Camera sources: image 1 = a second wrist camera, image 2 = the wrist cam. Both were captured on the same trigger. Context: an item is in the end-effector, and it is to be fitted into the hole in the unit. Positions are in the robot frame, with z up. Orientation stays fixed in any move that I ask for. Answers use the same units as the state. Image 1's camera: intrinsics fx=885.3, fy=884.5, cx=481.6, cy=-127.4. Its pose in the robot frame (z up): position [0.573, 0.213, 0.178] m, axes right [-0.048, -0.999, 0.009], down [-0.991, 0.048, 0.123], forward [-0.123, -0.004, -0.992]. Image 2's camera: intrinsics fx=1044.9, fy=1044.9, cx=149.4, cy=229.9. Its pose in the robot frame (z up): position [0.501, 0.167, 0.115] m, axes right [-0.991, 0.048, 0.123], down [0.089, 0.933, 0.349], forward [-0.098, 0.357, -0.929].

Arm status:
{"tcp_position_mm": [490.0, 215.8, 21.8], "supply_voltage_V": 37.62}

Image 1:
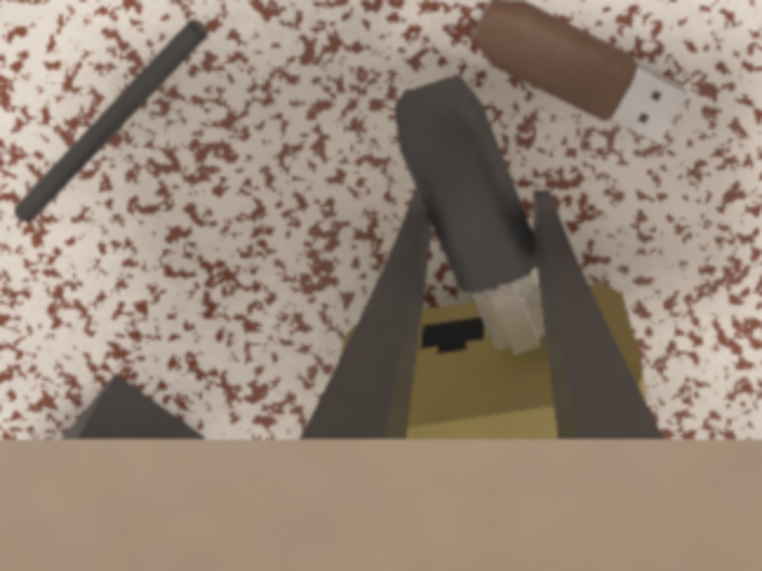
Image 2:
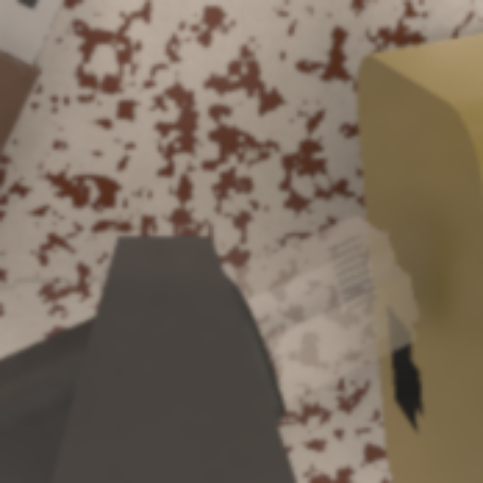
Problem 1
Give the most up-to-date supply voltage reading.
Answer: 37.62 V
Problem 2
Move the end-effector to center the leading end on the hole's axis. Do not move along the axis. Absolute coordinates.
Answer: [488.5, 229.9, 16.0]
